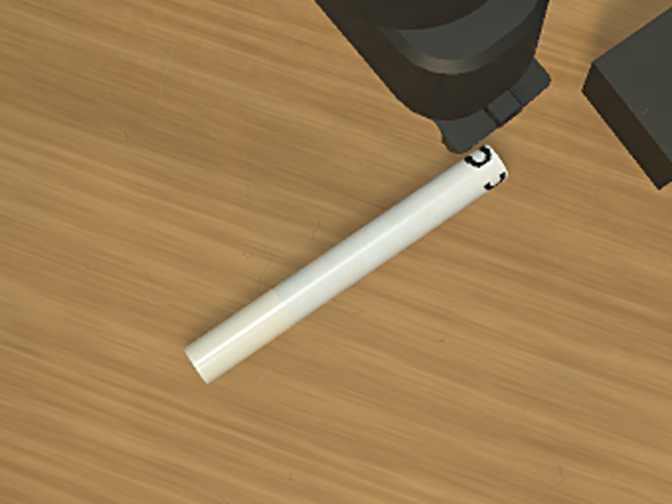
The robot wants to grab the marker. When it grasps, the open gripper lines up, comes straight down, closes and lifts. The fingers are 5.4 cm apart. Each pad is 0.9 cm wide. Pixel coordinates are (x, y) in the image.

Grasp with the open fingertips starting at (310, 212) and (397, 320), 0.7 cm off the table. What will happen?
It's held firmly, and lifts cleanly.
